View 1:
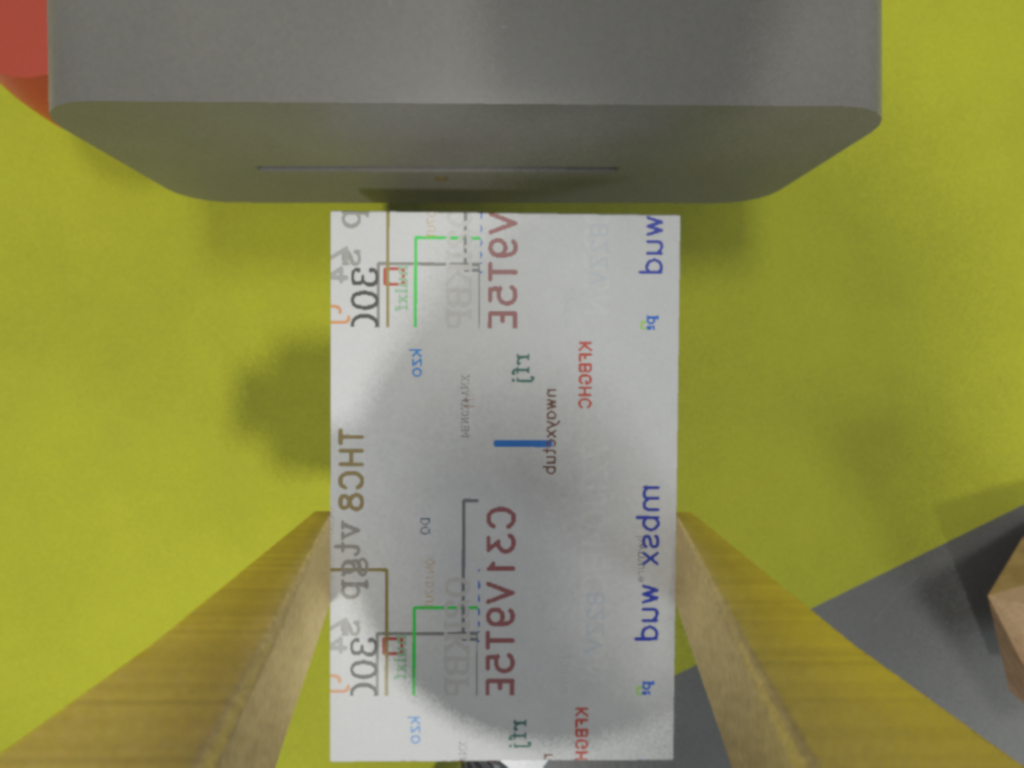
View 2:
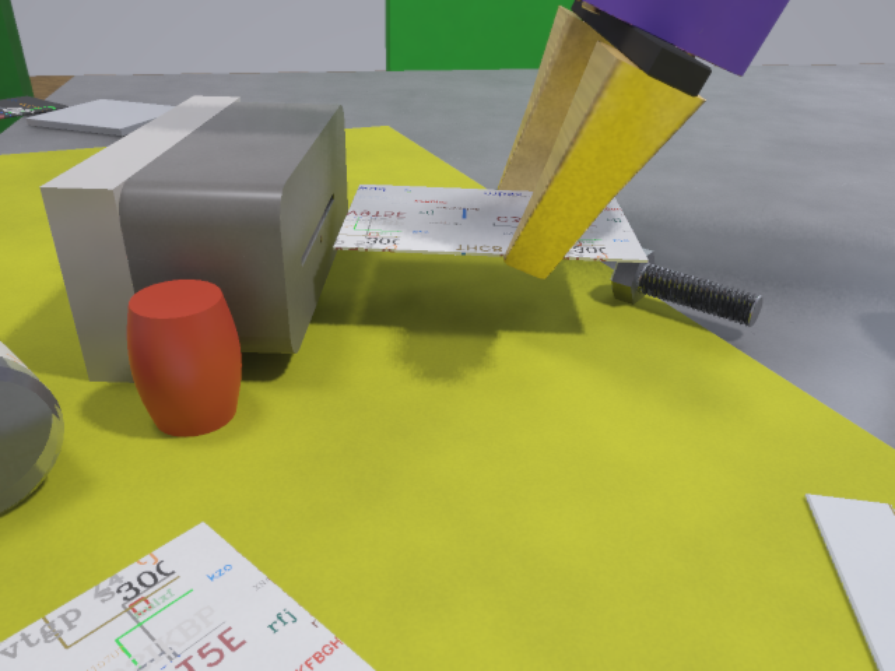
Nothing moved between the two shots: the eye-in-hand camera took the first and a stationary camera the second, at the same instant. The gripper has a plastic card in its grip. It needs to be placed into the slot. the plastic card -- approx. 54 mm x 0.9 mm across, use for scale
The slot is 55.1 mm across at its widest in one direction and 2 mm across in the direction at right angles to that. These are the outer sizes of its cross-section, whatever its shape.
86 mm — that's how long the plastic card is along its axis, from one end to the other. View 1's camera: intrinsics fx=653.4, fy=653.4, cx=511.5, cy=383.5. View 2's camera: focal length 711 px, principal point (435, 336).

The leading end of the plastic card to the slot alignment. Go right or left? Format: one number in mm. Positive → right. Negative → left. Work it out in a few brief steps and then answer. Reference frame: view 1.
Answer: Tip at (506, 213), slot at (439, 169)
Gap along the axis ≈ 6.9 mm
Pushed straight in, it lands at (506, 168)
Its miss has a component of 66.8 px right
Scale that way ≈ 6.46 px/mm
Offset = 66.8 / 6.46 = 10.3 mm
Final answer: -10.3
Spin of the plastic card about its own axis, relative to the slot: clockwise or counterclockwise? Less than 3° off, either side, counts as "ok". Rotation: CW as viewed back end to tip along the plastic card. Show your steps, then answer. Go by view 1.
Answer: Across its tip, its midline runs from (340, 211) to (670, 215)
Matched to the slot, that would run from (340, 210) to (669, 216)
So it's rolled about 1° counterclockwise
Final answer: ok
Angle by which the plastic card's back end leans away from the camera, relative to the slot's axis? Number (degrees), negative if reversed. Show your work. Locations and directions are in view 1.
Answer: Tip at (506, 213)
50 mm back along its center line: (504, 533)
If it were straight, that would be at (509, 534)
The difference has a component of 0.7 px away from the camera
At about 1.58 px/mm, that's 0.7 / 1.58 = 0.4 mm
Its back end leans asin(0.4 / 50) = 0° that way
Final answer: 0
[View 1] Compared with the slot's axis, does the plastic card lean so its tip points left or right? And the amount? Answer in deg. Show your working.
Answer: Tip at (506, 213)
50 mm back along its center line: (504, 533)
If it were straight, that would be at (509, 534)
The difference has a component of 5.0 px left
At about 6.37 px/mm, that's 5.0 / 6.37 = 0.8 mm
Its back end leans asin(0.8 / 50) = 1° that way, so its tip points right
Final answer: right, 1°
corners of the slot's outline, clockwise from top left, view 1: (259, 166), (614, 167), (612, 171), (263, 170)
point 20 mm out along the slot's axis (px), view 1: (440, 298)
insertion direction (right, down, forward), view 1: [-0.01, -1.00, -0.01]
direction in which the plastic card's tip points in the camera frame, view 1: [0.01, -1.00, -0.02]
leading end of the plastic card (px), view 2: (347, 213)
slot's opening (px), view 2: (319, 225)
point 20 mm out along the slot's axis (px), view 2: (387, 227)
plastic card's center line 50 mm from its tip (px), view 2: (510, 220)
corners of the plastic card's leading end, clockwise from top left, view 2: (359, 185), (359, 188), (333, 247), (333, 244)
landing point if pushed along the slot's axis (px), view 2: (325, 212)
